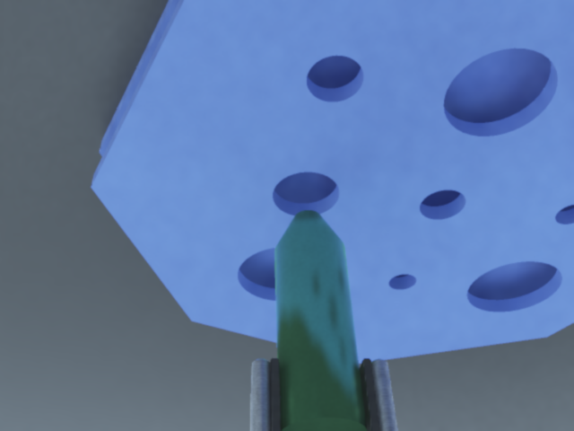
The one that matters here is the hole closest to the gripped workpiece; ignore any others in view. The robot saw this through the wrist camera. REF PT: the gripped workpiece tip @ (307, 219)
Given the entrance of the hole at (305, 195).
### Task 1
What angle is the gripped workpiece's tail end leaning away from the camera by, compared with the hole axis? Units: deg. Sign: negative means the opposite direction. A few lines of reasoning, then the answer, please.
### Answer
If it were straight, the gripped workpiece would be seen about 51° from end-on
It's seen about 51° from end-on
Its tail end leans 51 - 51 = 0°
Answer: 0
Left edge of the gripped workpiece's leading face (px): (293, 220)
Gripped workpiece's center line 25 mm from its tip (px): (313, 303)
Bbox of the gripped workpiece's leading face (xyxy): [293, 209, 321, 227]
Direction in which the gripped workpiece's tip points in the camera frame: [-0.03, -0.77, 0.64]
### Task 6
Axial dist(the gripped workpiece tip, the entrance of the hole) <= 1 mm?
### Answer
No
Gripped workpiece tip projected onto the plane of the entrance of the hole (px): (305, 195)
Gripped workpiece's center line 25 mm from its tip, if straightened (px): (313, 303)
